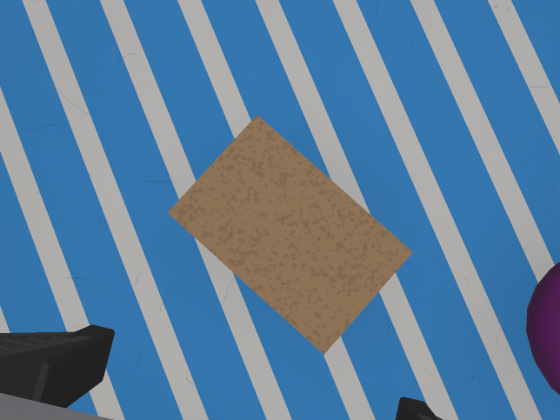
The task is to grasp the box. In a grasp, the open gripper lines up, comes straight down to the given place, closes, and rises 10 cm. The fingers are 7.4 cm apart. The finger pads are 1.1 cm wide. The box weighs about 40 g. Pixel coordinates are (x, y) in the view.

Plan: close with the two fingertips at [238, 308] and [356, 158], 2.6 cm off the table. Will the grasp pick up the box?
Yes.
